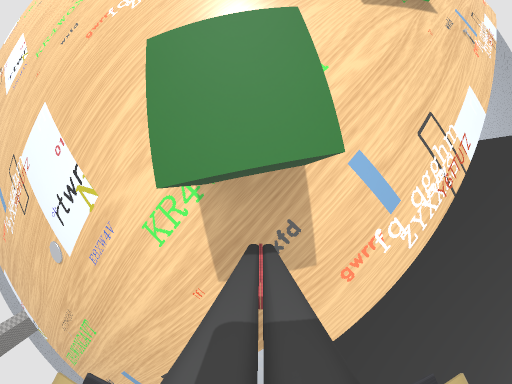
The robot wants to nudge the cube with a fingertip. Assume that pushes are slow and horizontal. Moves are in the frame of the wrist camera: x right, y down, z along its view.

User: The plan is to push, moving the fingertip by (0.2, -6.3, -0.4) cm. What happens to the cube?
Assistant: It slides, and turns counterclockwise by about 10° (seen from above).

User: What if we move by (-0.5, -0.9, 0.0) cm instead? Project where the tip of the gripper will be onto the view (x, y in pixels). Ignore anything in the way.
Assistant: (251, 233)

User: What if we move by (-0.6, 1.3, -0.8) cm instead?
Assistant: (250, 277)
